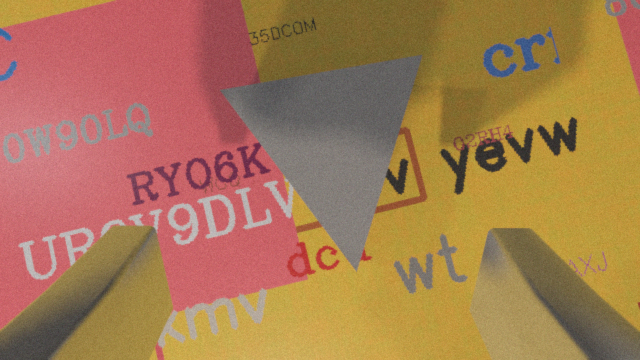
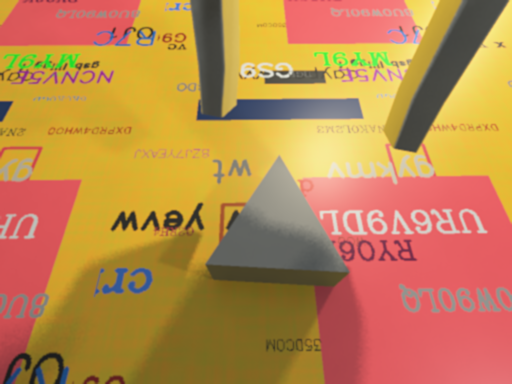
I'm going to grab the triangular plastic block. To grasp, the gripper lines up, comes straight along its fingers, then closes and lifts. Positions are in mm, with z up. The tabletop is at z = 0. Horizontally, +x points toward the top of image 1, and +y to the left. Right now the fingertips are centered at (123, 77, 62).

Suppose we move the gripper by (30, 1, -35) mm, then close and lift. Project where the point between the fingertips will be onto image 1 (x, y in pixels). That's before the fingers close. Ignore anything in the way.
(317, 155)

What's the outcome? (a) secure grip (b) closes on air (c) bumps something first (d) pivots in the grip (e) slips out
e

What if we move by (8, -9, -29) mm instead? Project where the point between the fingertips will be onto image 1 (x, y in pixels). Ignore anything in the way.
(353, 225)

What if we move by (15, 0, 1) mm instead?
(321, 202)

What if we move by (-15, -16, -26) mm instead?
(378, 309)

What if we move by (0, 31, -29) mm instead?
(215, 254)

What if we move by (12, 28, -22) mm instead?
(219, 215)

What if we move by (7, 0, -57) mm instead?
(321, 224)

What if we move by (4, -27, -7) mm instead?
(434, 250)
